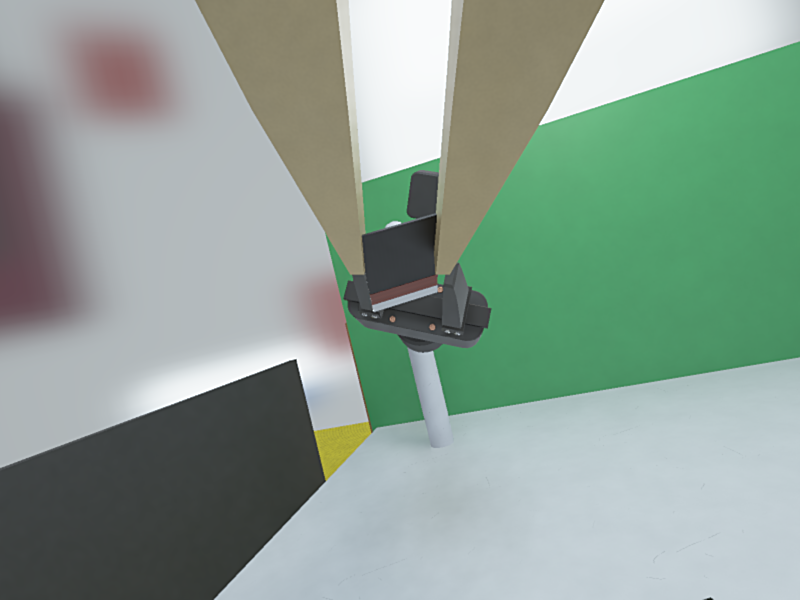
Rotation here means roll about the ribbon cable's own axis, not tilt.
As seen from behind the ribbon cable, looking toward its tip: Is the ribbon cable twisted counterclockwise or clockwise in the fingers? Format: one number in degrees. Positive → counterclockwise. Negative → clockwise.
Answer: +18
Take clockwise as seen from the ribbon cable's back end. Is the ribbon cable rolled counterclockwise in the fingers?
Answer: yes
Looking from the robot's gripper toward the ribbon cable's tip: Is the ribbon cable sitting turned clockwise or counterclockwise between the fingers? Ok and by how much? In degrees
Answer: counterclockwise, 18°
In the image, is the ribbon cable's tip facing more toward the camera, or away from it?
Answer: away
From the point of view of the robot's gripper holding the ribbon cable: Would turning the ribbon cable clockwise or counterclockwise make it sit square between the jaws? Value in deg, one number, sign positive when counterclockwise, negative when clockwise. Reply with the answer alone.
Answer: -18
